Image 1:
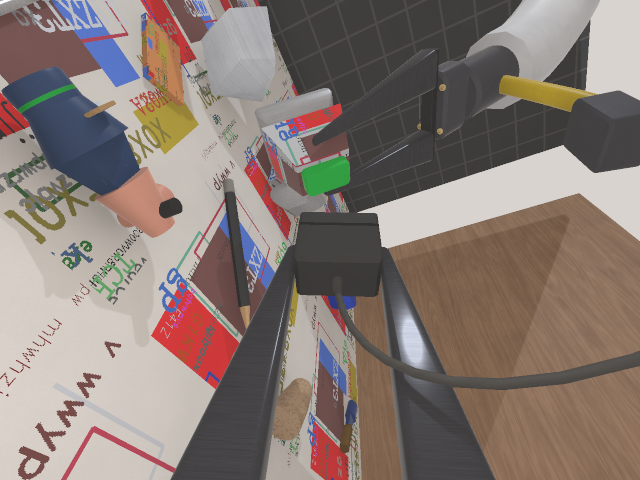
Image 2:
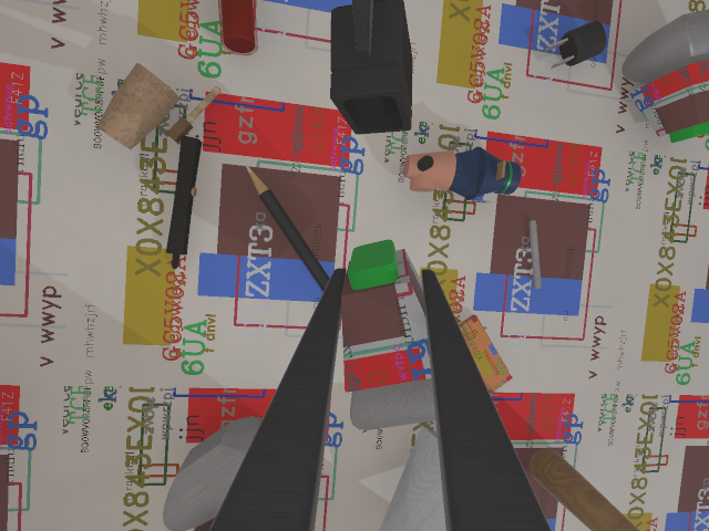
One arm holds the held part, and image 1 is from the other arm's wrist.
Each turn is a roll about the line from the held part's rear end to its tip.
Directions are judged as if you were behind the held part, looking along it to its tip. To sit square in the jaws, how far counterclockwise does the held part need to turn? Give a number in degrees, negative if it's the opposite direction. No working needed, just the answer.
0
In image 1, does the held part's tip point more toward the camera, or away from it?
Toward
